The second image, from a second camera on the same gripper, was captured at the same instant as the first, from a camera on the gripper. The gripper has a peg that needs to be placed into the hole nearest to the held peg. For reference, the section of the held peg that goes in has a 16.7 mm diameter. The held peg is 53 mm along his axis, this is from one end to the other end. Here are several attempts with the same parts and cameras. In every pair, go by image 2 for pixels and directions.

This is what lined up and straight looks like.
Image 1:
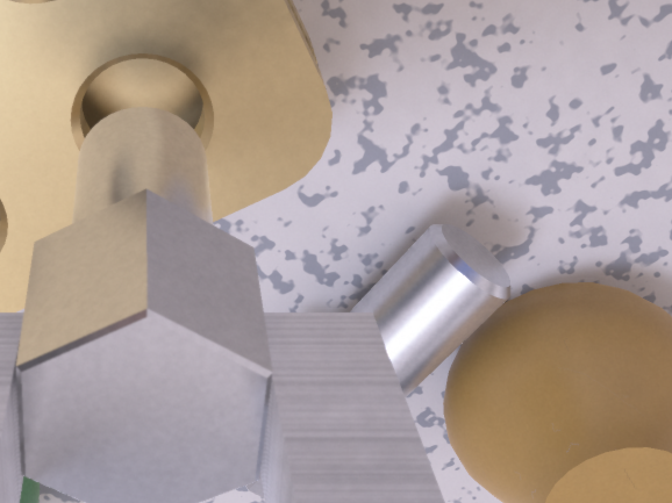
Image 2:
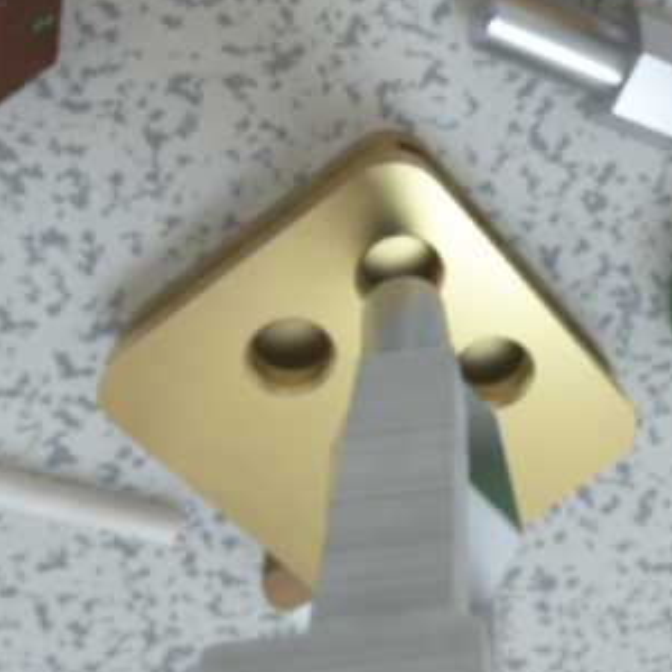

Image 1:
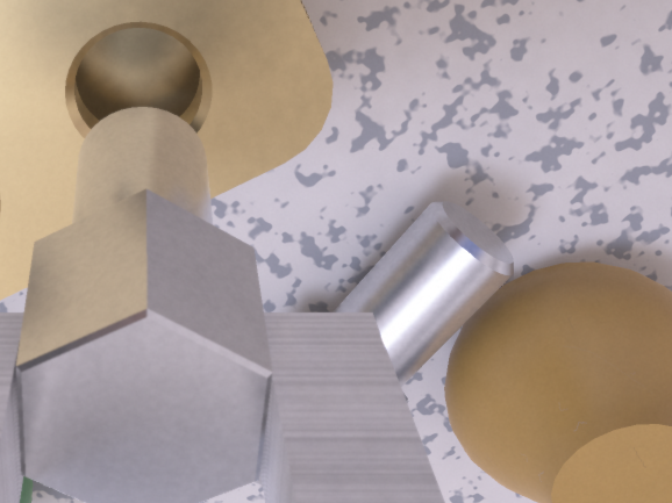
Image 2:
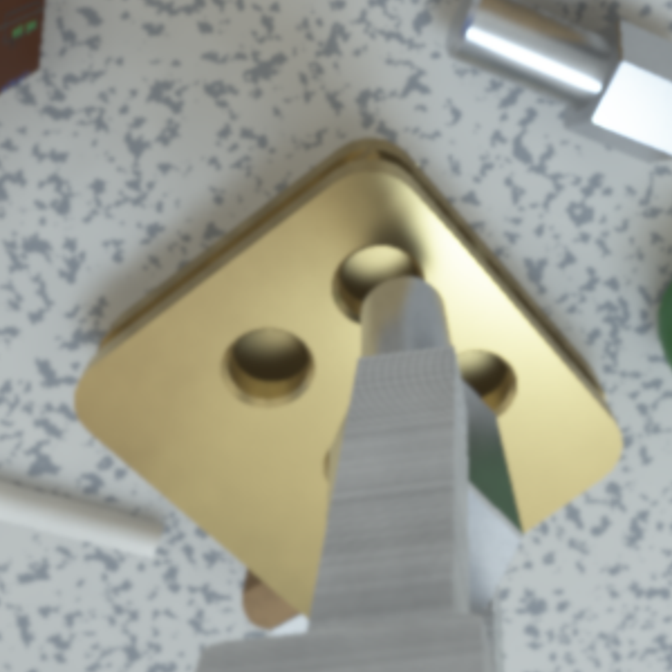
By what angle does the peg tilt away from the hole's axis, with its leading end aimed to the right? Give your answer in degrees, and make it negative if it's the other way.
-1.4
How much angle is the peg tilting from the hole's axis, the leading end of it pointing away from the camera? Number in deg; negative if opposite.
-1.2
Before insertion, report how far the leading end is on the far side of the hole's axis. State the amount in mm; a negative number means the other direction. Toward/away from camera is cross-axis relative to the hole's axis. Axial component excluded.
-1.0
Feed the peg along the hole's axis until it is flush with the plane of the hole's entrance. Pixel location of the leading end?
[402, 281]

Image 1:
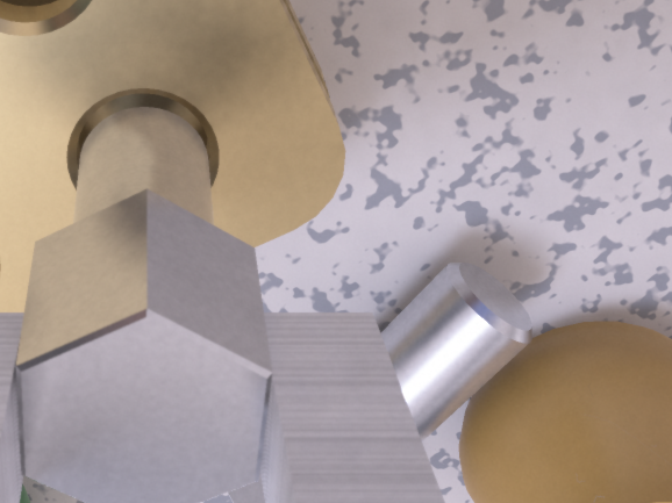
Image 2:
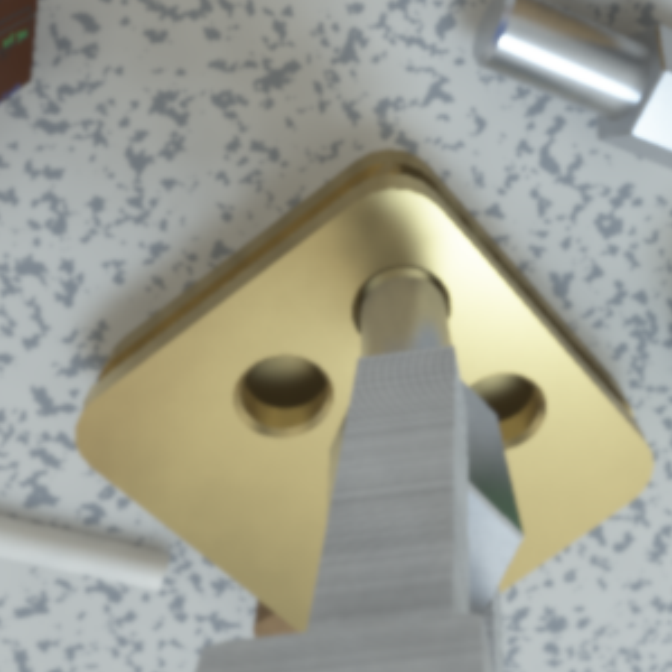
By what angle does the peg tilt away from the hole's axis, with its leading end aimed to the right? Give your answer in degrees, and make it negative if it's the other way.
0.0
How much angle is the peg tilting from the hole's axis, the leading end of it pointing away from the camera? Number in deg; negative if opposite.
-0.1
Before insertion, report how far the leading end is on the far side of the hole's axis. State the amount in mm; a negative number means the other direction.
-0.2
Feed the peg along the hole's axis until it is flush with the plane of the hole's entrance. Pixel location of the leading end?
[403, 308]
